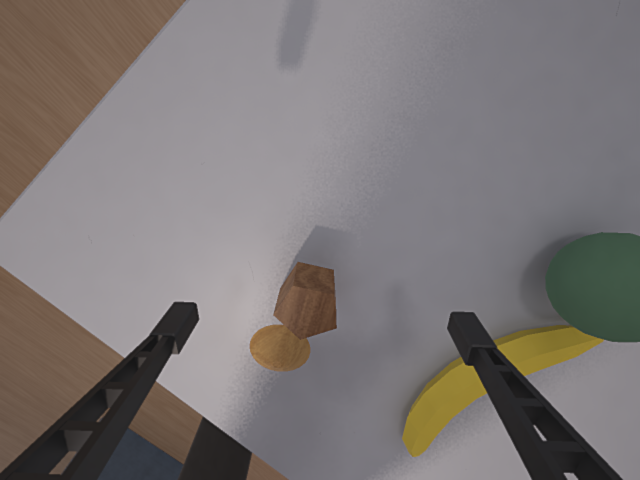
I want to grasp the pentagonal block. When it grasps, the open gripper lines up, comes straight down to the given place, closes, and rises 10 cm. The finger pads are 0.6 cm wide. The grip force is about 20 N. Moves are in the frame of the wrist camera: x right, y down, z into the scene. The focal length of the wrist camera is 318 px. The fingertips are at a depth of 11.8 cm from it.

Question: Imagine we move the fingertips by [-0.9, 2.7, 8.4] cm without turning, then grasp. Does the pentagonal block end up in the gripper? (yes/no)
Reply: no

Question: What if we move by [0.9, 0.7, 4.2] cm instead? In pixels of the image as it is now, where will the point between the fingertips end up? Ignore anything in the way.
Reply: [340, 310]

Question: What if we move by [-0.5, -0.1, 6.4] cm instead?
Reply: [313, 287]

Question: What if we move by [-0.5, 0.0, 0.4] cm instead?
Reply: [310, 313]

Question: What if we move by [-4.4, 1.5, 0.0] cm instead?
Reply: [204, 357]
